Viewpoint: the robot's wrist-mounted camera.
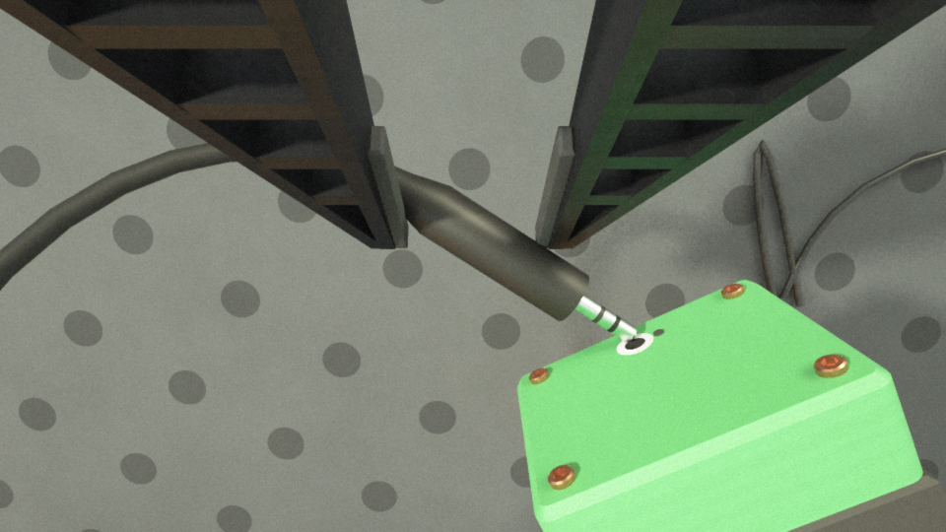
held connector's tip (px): [632, 336]
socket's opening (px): [634, 343]
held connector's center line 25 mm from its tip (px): [524, 267]
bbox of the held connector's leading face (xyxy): [628, 330, 636, 341]
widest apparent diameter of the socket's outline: 22 px
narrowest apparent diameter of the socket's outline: 10 px
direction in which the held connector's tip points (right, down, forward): [0.84, 0.53, 0.12]
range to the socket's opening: 11.9 cm
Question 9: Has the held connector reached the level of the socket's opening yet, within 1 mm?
yes
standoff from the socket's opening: 0.8 mm
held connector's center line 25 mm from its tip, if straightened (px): [581, 221]
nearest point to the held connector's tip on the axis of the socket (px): [633, 340]
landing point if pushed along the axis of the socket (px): [634, 339]
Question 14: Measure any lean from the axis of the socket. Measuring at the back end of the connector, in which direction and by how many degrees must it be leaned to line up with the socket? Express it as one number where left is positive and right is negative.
-31°
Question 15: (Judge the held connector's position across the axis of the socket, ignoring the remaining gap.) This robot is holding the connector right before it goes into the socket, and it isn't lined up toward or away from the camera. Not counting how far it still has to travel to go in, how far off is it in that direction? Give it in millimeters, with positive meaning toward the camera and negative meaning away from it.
-1.9 mm
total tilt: 31 degrees
